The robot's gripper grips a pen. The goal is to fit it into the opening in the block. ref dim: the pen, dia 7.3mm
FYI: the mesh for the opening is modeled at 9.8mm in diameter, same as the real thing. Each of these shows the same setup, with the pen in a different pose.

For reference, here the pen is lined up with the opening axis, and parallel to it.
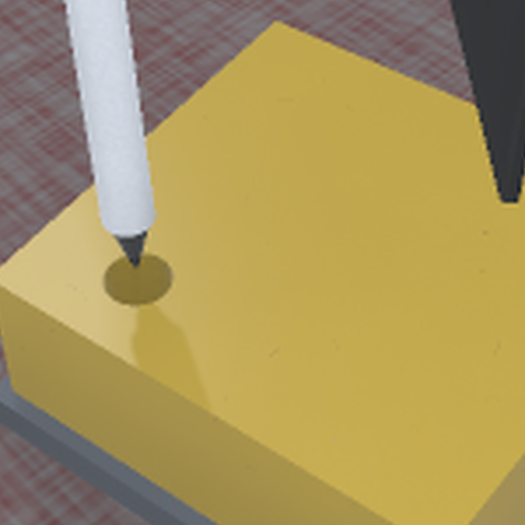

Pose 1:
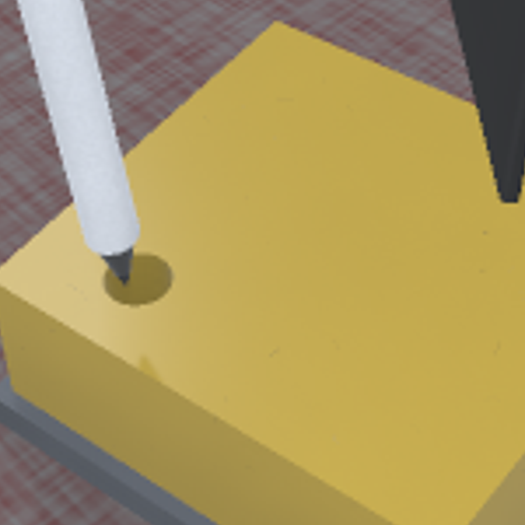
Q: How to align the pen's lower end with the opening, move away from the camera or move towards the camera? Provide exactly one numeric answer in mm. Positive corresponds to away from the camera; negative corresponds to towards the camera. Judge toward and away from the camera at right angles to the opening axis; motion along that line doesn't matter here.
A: +7
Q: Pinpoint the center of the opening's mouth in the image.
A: (137, 279)
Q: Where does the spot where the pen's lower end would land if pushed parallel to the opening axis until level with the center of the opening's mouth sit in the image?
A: (131, 319)
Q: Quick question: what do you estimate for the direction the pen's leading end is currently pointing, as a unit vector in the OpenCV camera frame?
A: [0.21, 0.80, 0.56]
